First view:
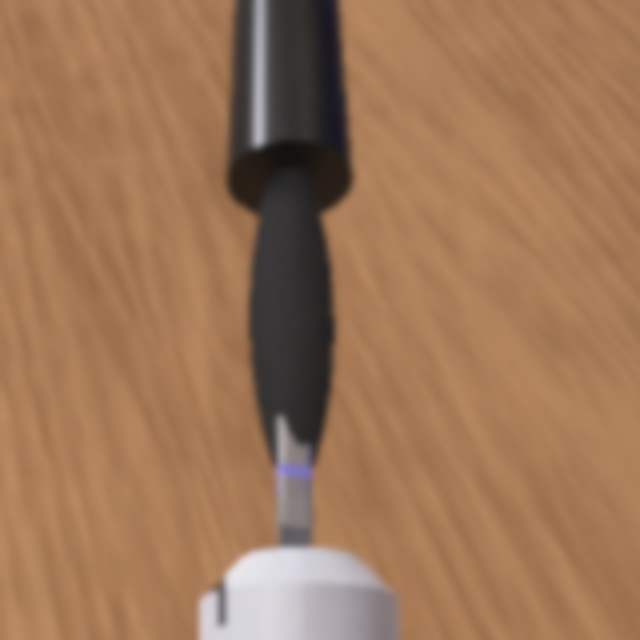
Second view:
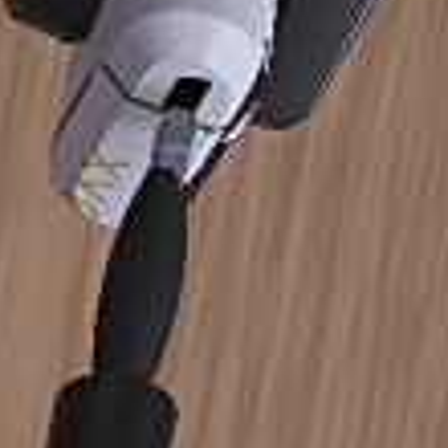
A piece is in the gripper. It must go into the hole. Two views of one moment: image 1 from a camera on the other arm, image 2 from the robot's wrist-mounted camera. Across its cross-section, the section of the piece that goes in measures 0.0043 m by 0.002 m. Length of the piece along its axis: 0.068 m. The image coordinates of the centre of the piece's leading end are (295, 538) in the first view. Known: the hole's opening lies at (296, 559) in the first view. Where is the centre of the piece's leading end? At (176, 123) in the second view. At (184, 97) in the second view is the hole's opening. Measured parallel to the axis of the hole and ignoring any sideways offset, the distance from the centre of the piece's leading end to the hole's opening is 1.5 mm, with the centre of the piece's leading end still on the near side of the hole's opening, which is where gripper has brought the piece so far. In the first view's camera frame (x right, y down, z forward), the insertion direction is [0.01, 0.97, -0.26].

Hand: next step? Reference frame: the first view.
Tilt the piece's tail end 9.7° towards the camera, pivoting on its tip. Shift the piece 1 mm towards the camera. Then push it straight in.
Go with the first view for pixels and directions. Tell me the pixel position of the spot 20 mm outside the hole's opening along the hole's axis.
(293, 235)
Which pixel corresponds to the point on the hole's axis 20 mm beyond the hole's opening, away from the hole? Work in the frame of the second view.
(155, 302)
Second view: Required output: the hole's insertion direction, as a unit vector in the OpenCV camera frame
[0.13, -0.74, 0.66]
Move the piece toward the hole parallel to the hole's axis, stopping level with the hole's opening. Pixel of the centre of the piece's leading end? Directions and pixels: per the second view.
(178, 108)
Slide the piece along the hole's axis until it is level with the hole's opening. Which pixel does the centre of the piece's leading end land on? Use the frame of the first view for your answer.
(295, 563)
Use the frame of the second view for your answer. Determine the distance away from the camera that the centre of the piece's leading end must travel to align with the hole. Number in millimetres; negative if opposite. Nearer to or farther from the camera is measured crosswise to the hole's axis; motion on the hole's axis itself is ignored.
-1
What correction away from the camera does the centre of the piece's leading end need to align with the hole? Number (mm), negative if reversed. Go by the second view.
-1
